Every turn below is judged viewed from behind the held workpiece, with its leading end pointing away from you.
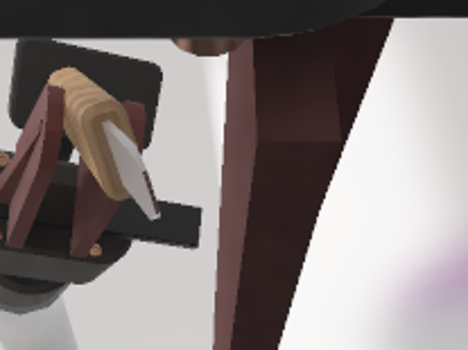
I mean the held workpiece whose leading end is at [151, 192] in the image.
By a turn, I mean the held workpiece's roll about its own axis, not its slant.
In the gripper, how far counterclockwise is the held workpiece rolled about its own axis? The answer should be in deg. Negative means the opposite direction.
-29.8
